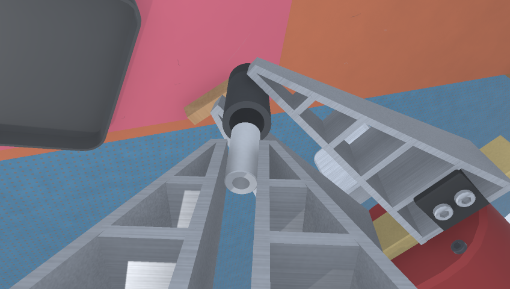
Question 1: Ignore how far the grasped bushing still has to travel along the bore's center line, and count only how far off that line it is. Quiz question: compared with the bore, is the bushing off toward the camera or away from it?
Toward it
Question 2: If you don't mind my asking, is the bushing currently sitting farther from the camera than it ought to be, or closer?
closer
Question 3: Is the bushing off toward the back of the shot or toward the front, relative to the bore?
Toward the front
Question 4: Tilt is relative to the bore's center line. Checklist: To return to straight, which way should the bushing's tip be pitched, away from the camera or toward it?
The tip should be pitched 8° away from the camera.
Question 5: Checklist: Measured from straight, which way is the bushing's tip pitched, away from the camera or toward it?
The tip is pitched 8° toward the camera.
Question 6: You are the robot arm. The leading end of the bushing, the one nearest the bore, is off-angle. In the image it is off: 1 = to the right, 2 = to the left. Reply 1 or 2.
1
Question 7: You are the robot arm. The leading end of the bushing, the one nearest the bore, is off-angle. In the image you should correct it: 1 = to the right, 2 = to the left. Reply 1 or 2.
2
